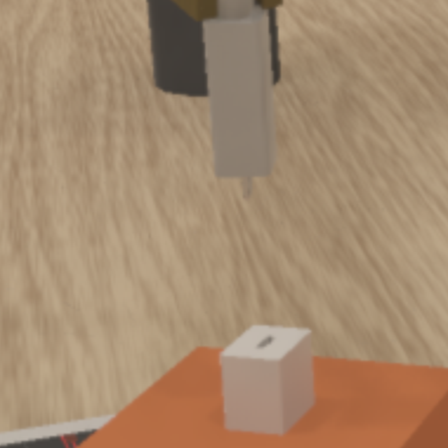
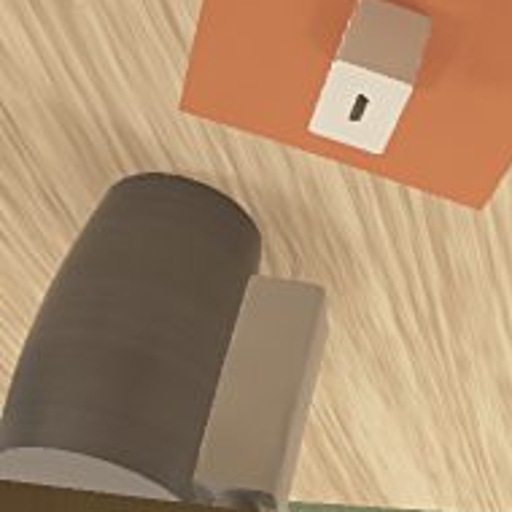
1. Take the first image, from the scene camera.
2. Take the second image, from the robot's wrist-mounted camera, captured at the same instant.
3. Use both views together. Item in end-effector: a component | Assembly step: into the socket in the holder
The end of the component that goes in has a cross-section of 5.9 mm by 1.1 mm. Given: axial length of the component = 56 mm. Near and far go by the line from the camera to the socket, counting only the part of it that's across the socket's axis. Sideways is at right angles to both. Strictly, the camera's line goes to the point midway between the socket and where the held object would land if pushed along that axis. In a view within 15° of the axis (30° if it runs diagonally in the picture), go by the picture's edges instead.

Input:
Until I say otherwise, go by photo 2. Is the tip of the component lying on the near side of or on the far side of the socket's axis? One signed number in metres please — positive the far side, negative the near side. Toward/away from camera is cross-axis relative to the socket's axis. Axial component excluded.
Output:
0.002
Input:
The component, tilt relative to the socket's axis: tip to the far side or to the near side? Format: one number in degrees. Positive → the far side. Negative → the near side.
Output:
-1.5
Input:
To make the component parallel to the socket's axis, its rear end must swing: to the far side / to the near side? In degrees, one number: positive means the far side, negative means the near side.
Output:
-1.5
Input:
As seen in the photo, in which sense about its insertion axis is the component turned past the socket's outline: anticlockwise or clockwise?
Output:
anticlockwise
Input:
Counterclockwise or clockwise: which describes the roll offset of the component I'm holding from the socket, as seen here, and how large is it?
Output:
Counterclockwise, 15.1°.
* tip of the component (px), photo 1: x=248, y=196
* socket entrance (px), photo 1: x=266, y=342
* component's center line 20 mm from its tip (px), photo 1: x=241, y=91
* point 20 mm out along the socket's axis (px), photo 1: x=259, y=241
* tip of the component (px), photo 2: x=300, y=270
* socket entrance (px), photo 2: x=358, y=108
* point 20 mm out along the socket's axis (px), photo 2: x=325, y=212
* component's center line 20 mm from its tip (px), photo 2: x=264, y=402
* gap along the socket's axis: 0.029 m
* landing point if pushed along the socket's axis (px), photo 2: x=350, y=114
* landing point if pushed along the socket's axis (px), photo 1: x=258, y=344
